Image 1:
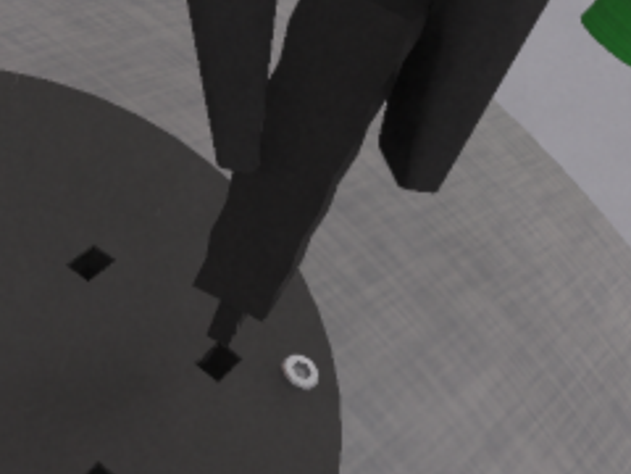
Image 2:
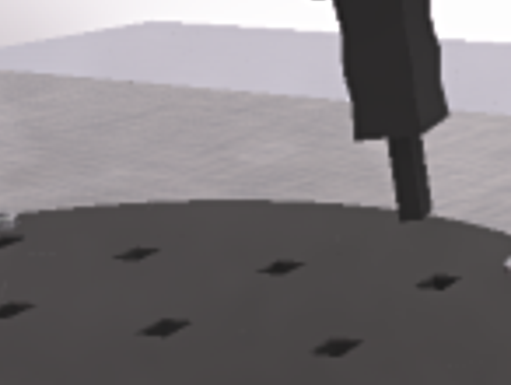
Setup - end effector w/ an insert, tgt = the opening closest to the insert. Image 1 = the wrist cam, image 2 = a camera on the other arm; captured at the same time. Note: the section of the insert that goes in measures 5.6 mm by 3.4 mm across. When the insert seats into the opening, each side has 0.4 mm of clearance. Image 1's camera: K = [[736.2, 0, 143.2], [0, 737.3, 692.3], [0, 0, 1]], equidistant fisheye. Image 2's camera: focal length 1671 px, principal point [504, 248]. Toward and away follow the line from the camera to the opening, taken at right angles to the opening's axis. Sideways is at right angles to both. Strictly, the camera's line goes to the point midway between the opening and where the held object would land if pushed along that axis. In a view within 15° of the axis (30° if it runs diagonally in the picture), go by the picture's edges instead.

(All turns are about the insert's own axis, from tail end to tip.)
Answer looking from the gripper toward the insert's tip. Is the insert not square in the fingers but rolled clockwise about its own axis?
Yes
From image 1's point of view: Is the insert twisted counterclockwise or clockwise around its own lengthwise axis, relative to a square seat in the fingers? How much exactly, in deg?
Clockwise, 27°
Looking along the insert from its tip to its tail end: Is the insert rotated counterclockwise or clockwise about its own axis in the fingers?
Counterclockwise
